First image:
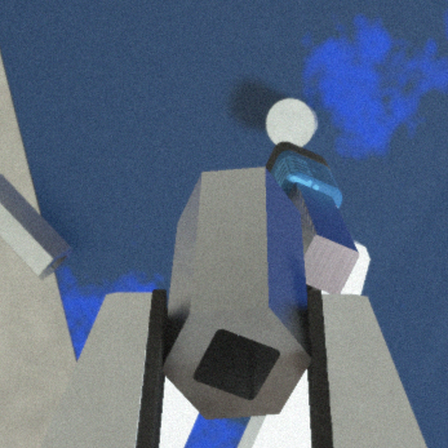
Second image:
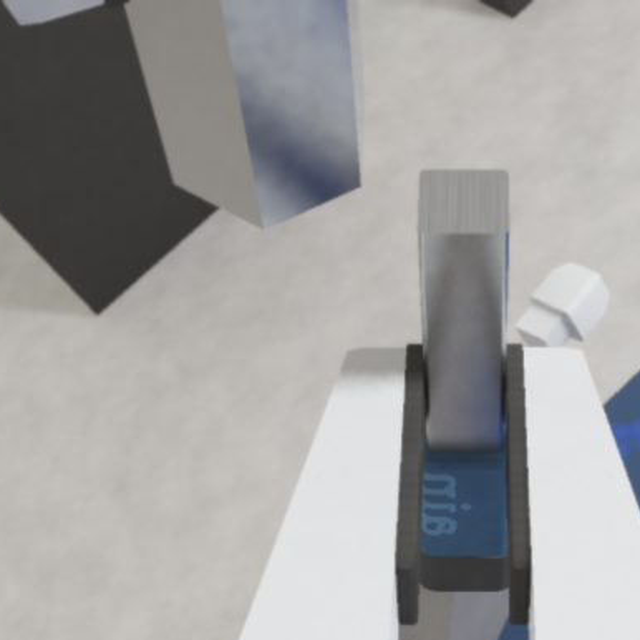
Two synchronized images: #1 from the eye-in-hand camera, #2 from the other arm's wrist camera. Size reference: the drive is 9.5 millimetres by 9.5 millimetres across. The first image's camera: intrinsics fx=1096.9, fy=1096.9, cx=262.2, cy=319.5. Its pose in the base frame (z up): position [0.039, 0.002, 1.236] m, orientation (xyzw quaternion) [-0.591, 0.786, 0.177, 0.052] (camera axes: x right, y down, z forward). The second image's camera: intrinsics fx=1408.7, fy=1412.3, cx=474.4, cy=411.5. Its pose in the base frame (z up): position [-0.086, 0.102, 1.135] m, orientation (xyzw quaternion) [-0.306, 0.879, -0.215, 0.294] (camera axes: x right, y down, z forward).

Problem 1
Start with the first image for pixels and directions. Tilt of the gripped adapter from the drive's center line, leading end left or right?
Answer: right
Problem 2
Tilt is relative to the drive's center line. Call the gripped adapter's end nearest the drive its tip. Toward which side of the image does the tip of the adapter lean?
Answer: Right
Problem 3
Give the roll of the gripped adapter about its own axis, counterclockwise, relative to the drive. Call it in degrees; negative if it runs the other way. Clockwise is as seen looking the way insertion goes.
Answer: 0
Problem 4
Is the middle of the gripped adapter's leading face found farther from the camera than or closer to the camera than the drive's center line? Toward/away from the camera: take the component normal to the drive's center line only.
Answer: closer
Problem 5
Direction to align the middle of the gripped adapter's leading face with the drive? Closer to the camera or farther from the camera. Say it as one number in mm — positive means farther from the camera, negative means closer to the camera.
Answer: 15.3
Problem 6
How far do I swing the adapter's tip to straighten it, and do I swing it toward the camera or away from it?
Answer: 10°, away from the camera
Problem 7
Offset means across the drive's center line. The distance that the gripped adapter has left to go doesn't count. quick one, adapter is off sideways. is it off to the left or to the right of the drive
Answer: to the left
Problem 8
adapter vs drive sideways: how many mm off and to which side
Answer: 13.0 mm, left
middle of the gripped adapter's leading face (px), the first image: (238, 217)
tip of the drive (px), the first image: (327, 266)
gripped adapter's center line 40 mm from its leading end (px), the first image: (236, 345)
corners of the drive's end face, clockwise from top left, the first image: (315, 234), (361, 253), (338, 297), (293, 278)
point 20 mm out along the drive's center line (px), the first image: (341, 305)
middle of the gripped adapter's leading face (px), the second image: (271, 143)
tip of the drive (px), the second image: (463, 200)
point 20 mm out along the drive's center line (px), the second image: (462, 43)
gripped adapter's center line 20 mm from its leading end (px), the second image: (249, 7)
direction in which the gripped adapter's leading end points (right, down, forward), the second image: [-0.03, 0.45, 0.90]
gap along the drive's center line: 4.9 mm
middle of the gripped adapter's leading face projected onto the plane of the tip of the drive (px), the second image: (276, 178)
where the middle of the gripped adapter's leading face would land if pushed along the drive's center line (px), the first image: (237, 209)
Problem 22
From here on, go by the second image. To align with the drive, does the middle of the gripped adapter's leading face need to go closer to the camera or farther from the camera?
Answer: closer
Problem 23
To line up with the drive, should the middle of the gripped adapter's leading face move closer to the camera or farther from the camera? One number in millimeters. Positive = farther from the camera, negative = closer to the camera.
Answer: -5.3
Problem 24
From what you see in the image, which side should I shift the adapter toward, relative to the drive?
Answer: The right
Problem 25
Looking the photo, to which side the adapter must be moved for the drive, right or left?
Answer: Right
